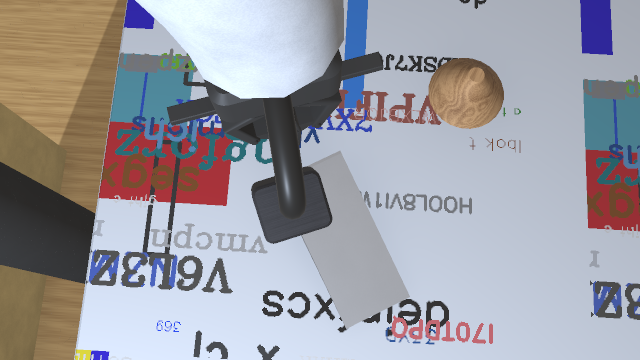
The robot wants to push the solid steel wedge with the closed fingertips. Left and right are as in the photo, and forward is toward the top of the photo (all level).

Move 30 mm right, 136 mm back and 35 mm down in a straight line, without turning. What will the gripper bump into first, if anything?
The solid steel wedge
